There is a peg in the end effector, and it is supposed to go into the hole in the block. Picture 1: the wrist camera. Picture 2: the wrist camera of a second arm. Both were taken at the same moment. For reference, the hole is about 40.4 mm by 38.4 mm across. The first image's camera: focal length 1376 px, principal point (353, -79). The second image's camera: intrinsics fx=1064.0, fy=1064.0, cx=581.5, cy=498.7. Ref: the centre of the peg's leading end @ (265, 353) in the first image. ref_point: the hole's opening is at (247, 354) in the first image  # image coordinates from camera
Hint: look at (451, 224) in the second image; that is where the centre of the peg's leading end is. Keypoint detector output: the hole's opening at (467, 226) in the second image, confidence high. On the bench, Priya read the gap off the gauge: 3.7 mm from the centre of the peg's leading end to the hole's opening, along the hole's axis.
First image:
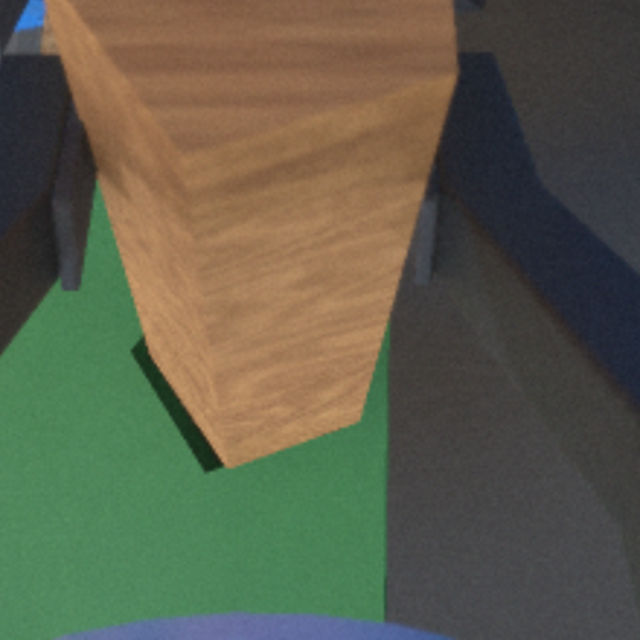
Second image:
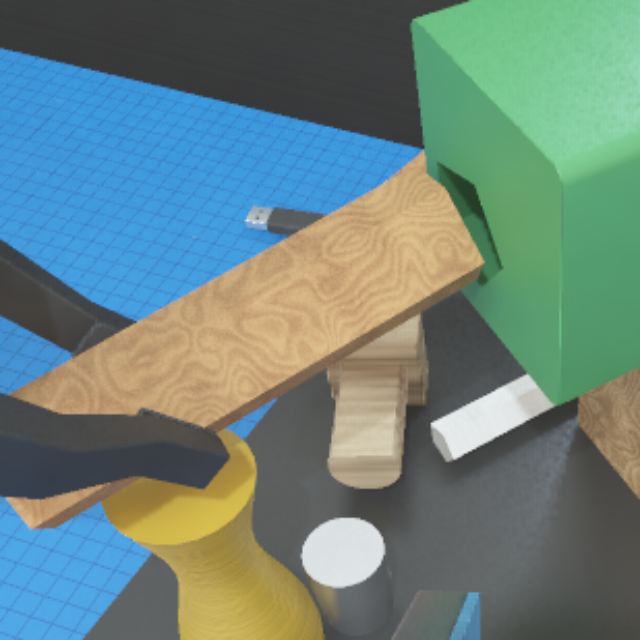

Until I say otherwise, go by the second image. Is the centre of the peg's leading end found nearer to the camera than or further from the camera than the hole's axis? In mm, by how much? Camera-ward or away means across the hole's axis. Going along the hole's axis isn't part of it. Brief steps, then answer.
Tip at (451, 224), hole at (467, 226)
Gap along the axis ≈ 3.7 mm
Pushed straight in, it lands at (462, 220)
Its miss has a component of 2.6 px further from the camera
Scale that way ≈ 1.1 px/mm
Offset = 2.6 / 1.1 = 2.4 mm
So: 2.4 mm further
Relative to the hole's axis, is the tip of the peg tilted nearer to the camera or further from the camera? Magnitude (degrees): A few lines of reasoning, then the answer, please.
If it were straight, the peg would be seen about 71° from end-on
It's seen about 78° from end-on
Its back end leans 78 - 71 = 7° further from the camera, so its tip points nearer to the camera
So: 7 deg nearer
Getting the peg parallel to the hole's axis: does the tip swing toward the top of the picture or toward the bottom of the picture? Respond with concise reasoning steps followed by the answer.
Tip at (451, 224)
50 mm back along its center line: (308, 307)
If it were straight, that would be at (299, 284)
The difference has a component of 24.3 px toward the bottom of the picture
At about 3.55 px/mm, that's 24.3 / 3.55 = 6.8 mm
Its back end leans asin(6.8 / 50) = 8° that way, so its tip points toward the top of the picture
So: down
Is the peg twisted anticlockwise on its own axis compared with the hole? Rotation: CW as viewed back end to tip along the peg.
yes
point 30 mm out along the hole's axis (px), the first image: (244, 344)
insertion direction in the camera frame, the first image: [-0.06, 0.35, 0.94]
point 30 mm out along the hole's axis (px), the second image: (378, 261)
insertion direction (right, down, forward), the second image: [0.84, -0.43, 0.33]
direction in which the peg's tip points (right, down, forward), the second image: [0.83, -0.53, 0.17]
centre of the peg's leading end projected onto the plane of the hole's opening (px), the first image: (265, 354)
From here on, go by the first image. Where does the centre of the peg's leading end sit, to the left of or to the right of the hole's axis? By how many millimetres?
3.2 mm right
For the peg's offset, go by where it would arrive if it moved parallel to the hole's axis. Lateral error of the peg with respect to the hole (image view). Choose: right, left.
Right
